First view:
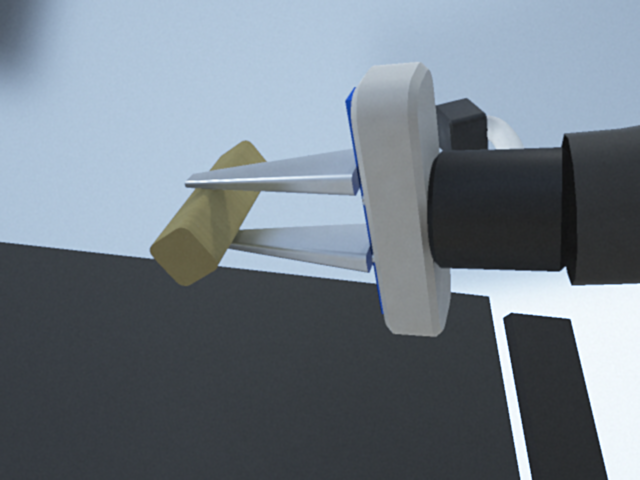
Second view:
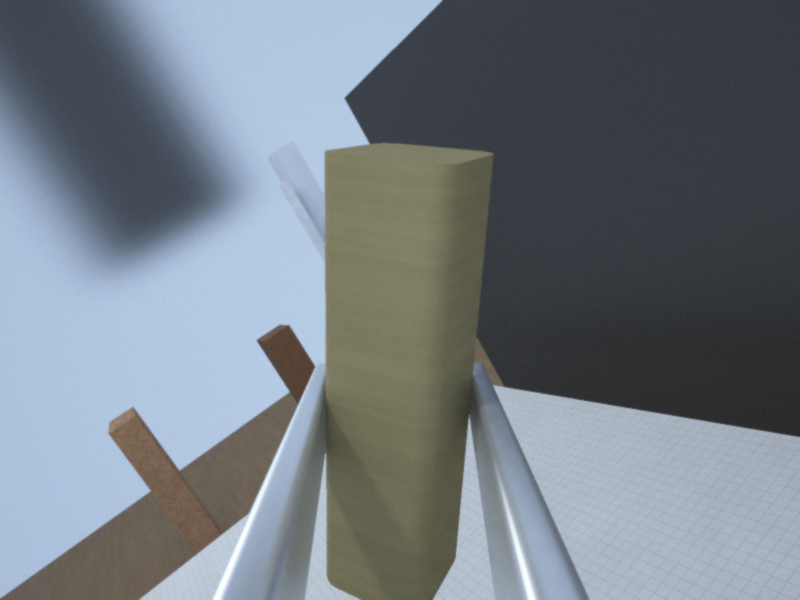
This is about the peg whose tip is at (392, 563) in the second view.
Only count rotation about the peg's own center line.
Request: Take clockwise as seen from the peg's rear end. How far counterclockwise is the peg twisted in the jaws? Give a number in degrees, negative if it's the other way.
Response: -27.1
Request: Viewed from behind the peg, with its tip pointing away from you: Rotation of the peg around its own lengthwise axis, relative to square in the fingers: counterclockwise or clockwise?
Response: Clockwise
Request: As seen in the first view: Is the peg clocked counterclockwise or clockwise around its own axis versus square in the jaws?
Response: Counterclockwise
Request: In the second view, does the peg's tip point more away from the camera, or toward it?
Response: Away
